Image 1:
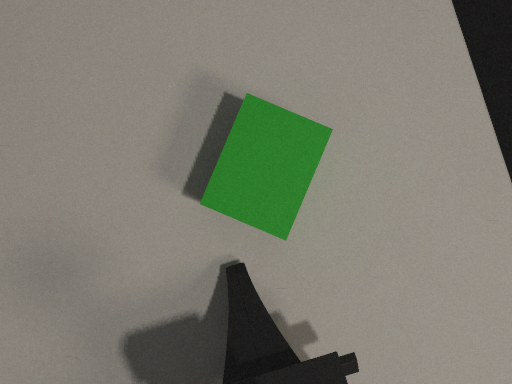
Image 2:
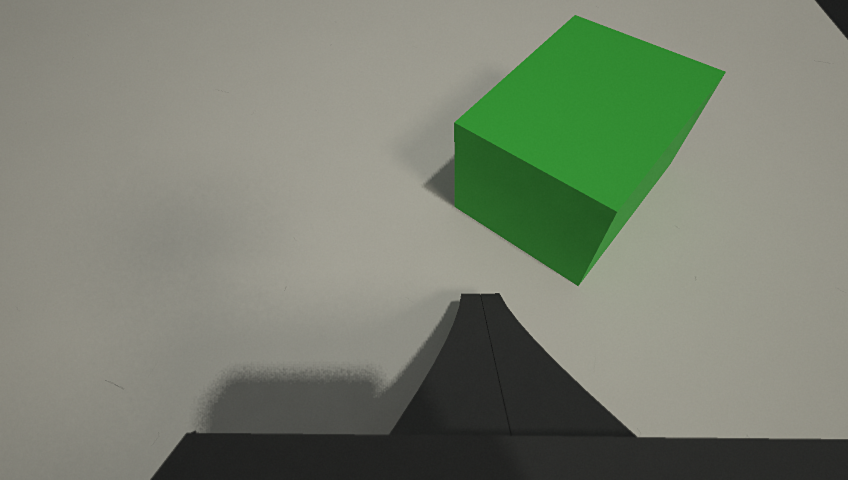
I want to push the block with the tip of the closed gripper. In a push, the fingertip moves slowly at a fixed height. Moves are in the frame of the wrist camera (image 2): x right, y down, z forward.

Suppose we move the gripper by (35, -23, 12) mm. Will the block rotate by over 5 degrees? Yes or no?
Yes

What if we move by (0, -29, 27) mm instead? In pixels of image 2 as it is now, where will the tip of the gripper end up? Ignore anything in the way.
(471, 221)
